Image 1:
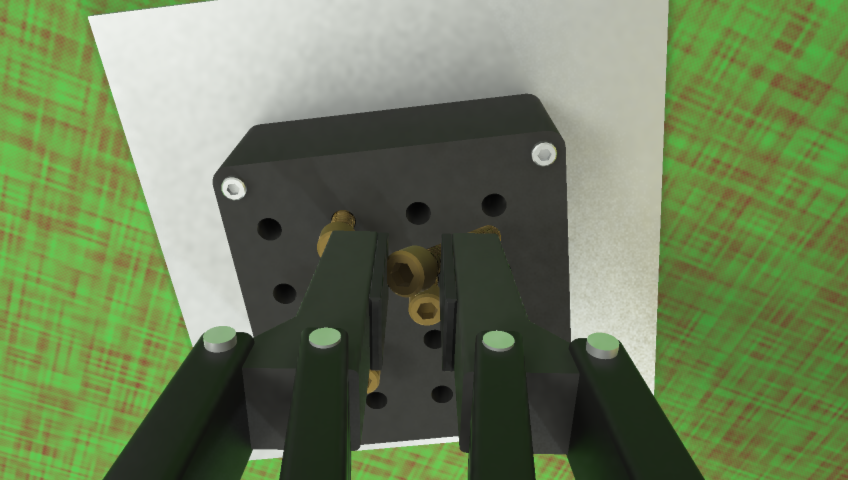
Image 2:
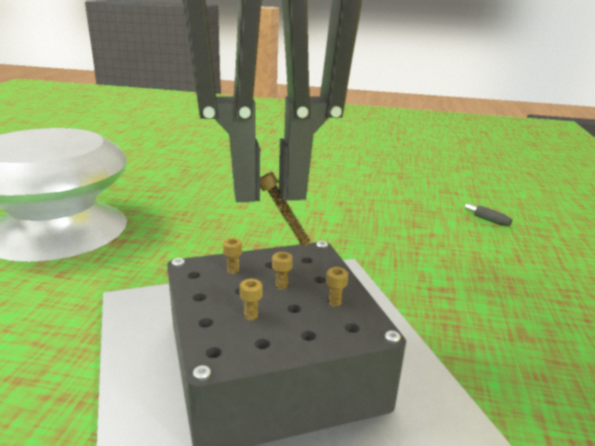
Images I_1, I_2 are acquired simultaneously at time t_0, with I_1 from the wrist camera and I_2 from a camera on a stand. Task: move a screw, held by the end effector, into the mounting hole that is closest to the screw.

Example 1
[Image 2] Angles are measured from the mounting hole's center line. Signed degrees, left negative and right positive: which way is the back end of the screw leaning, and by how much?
-33°

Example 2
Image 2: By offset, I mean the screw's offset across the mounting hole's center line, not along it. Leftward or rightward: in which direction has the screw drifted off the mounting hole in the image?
Leftward

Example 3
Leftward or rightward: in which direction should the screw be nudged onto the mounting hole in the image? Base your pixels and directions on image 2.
Rightward

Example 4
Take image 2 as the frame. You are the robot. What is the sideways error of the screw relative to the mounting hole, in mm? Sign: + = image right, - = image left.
-1 mm

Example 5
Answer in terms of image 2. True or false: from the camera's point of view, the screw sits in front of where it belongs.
True

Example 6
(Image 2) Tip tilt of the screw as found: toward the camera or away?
As found, the tip is tilted 5° toward the camera.

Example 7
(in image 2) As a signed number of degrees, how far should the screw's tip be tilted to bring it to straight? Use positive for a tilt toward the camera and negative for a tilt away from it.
-5°

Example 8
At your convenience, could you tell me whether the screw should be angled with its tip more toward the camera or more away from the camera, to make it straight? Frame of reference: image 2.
Away
